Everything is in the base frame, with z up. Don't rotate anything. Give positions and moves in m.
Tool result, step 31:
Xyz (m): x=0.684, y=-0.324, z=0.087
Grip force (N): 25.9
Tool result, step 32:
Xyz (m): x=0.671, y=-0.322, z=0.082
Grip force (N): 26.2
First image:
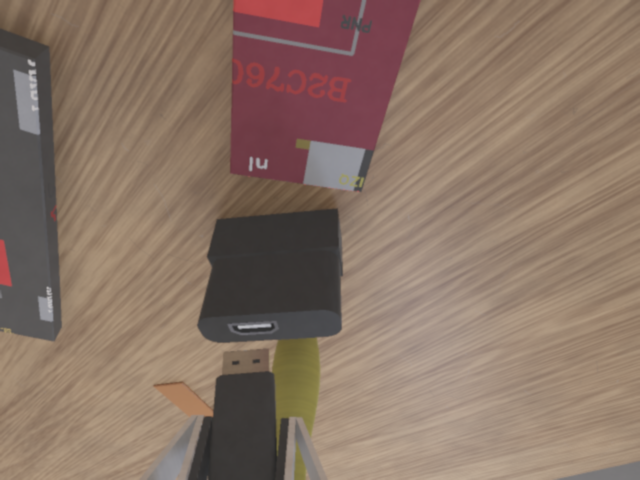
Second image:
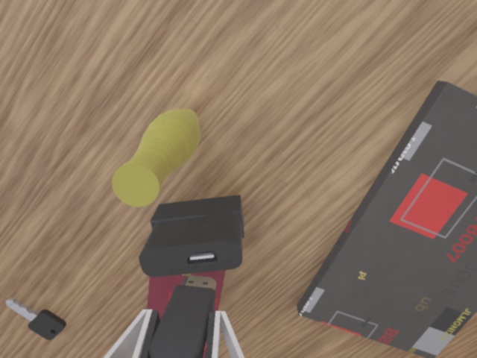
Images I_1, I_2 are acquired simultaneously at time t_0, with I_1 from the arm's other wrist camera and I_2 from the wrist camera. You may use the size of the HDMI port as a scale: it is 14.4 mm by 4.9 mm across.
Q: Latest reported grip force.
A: 26.2 N
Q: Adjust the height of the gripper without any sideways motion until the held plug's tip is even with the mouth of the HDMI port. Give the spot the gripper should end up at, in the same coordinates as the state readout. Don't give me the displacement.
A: x=0.671, y=-0.322, z=0.071
